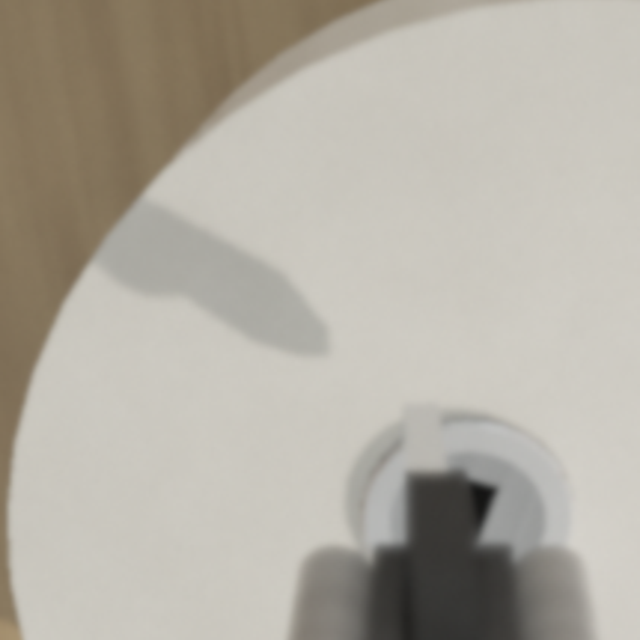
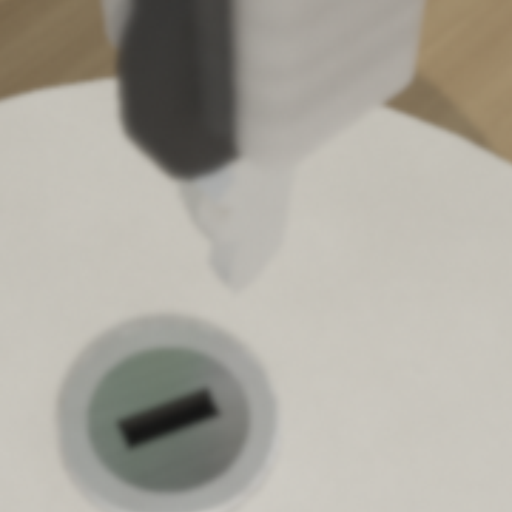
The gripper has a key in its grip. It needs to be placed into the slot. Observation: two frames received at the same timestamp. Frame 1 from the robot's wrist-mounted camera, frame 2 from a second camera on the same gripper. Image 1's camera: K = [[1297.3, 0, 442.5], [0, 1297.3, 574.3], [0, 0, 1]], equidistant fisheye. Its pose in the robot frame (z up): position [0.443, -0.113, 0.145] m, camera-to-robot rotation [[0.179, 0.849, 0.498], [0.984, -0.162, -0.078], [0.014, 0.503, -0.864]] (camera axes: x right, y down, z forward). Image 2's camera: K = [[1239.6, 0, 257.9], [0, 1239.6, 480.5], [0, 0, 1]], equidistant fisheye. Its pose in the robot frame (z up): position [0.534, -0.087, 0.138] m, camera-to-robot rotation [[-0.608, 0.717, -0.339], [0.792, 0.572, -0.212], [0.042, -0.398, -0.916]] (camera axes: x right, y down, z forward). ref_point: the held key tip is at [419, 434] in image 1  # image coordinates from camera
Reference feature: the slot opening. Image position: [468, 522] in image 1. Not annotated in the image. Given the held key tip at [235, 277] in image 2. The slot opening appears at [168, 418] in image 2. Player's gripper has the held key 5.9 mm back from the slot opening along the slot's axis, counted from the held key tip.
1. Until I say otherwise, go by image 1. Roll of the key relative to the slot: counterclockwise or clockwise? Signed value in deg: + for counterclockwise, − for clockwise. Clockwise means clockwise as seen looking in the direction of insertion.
18
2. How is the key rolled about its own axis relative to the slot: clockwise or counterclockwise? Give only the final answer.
Counterclockwise
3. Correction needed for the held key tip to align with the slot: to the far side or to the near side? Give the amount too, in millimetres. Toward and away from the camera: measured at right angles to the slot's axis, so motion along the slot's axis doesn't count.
Far side, 11.6 mm
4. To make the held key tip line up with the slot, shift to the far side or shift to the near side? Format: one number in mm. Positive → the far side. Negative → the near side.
11.6
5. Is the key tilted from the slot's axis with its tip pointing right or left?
Left
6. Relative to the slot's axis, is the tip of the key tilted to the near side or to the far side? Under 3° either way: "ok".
ok
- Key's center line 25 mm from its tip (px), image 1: [434, 592]
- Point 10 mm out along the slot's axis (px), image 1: [472, 578]
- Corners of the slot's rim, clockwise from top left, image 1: [467, 477], [500, 486], [469, 567], [437, 558]
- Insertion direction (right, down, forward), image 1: [-0.01, -0.50, 0.86]
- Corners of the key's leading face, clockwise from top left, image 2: [214, 274], [236, 259], [256, 279], [235, 295]
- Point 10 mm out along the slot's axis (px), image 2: [165, 362]
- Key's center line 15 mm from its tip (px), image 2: [244, 177]
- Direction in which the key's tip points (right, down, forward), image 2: [-0.06, 0.36, 0.93]
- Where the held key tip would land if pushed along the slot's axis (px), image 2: [233, 312]
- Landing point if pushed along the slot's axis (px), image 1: [419, 407]
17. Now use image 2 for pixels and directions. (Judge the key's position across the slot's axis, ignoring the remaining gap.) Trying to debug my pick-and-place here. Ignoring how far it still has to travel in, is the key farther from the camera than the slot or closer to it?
Farther
